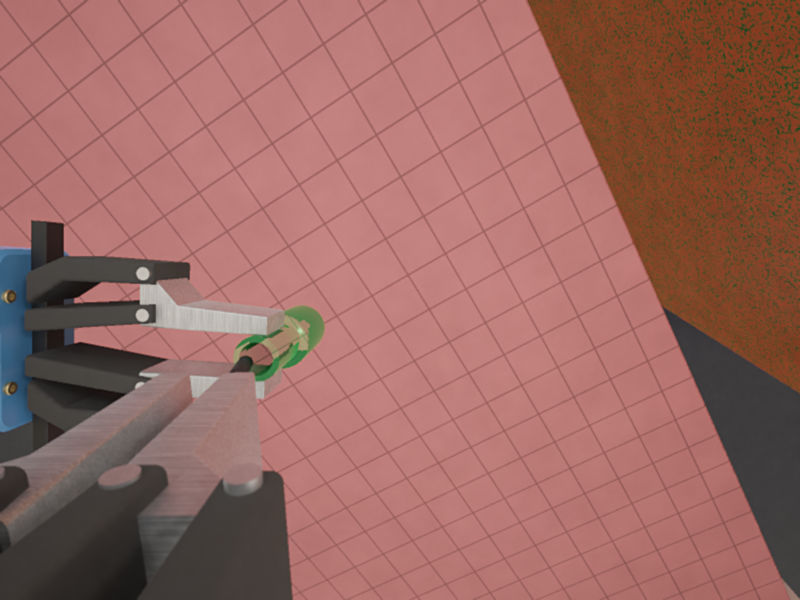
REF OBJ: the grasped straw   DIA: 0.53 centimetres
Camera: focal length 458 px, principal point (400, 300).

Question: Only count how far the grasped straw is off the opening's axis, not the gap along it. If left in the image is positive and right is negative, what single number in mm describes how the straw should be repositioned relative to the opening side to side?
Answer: -2.4 mm
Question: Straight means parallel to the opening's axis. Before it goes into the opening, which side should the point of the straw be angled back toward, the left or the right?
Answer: It should be angled back toward the right.
